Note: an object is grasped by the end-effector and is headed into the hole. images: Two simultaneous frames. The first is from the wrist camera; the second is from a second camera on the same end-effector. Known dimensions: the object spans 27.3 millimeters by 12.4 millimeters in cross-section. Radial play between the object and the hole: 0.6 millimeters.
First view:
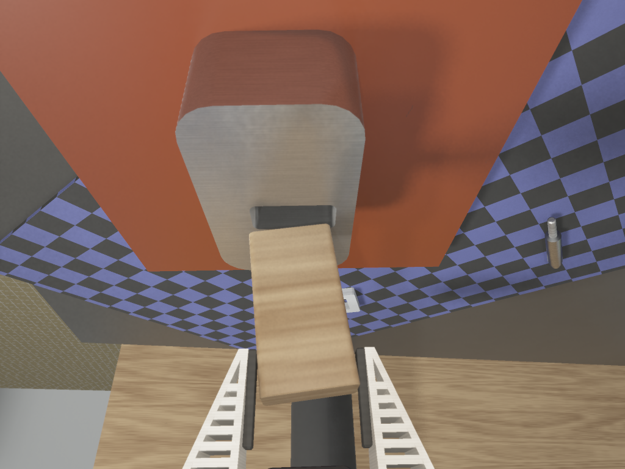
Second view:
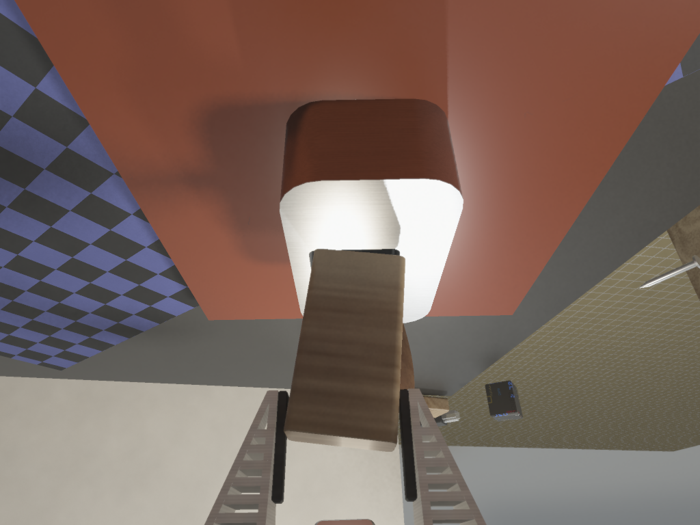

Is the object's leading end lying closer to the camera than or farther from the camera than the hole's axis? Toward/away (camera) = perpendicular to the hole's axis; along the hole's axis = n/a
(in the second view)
Closer

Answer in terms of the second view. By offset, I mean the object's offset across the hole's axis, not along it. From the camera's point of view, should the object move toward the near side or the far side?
Toward the far side.

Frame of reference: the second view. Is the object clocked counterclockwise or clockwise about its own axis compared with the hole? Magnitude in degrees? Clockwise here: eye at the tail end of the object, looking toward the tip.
0.7 degrees clockwise

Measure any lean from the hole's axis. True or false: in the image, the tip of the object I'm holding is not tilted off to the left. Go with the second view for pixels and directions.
True

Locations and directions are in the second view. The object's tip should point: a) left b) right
a
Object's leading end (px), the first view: [290, 237]
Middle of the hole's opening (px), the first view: [293, 217]
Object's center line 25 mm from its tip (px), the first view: [298, 304]
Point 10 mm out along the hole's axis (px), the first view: [293, 243]
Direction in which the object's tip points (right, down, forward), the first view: [-0.13, -0.84, 0.53]
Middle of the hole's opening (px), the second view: [354, 261]
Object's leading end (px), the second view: [359, 262]
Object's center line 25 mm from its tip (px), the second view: [351, 338]
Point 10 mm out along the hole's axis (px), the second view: [355, 288]
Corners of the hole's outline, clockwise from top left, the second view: [308, 250], [401, 248], [397, 271], [311, 273]
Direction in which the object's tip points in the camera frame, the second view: [0.11, -0.84, 0.53]
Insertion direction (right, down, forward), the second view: [-0.01, -0.85, 0.53]
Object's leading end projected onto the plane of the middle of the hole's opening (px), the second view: [359, 251]
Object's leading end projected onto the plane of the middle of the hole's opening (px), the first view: [290, 227]

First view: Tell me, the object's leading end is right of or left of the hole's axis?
Left

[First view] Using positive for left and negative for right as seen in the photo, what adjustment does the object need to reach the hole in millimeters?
-1.1 mm
